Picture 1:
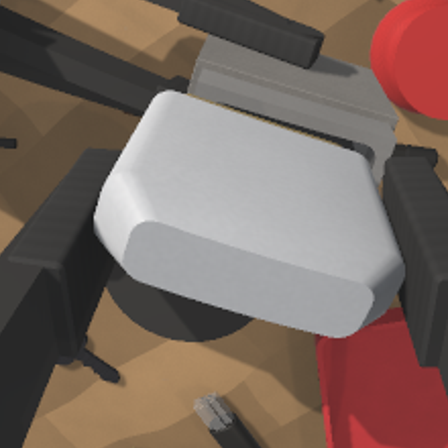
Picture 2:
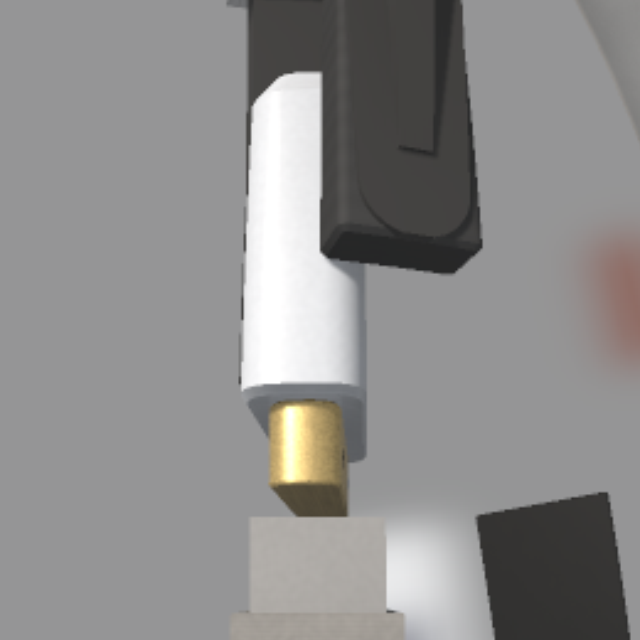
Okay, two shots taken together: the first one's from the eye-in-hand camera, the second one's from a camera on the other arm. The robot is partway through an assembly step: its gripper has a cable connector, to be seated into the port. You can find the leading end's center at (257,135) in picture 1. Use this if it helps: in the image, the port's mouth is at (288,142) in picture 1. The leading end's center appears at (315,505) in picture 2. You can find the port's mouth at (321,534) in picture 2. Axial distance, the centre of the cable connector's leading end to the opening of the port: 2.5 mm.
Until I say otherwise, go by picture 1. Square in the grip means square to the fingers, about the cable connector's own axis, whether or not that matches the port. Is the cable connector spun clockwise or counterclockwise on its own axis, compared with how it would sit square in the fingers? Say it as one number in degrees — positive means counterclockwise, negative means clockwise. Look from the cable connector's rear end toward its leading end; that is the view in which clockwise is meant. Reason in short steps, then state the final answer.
Across its leading end, its midline runs from (171,105) to (342,163)
Square in the fingers, that would run from (167,132) to (348,136)
So it's rolled about 19° clockwise
Answer: -19

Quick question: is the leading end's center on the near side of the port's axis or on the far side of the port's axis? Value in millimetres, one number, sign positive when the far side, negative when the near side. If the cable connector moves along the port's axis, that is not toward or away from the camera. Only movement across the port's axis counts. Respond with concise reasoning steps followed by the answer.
Picture 1: leading end at (257,135), port at (288,142)
Picture 2: leading end at (315,505), port at (321,534)
Let g be the gap along the axis, d the offset away from picture 1's camera, and s the offset to the right in picture 1
s ≈ -5.3 mm
In picture 1 it looks -1.5 mm out along the axis: 0.38 g + 0.92 d + 0.06 s = -1.5
In picture 2 it looks 3.0 mm out along the axis: 1.0 g - 0.02 d - 0.08 s = 3.0
Solving: g = 2.5 mm, d = -2.3 mm
Answer: -2.3

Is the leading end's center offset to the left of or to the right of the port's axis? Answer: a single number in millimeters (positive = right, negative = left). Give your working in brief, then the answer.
Leading end at (257,135), port at (288,142)
Gap along the axis ≈ 2.5 mm
Pushed straight in, it lands at (258,130)
Its miss has a component of 30.5 px left
Scale that way ≈ 5.8 px/mm
Offset = 30.5 / 5.8 = 5.3 mm
Answer: -5.3

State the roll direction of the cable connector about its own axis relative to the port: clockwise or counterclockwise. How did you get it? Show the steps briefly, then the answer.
Across its leading end, its midline runs from (171,105) to (342,163)
Matched to the port, that would run from (170,108) to (343,159)
So it's rolled about 2° clockwise
Answer: Clockwise
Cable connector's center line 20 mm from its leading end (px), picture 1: (254,187)
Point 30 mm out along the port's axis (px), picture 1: (294,228)
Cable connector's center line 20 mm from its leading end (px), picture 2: (315,322)
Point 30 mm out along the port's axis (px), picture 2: (322,280)
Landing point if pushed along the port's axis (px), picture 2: (315,529)
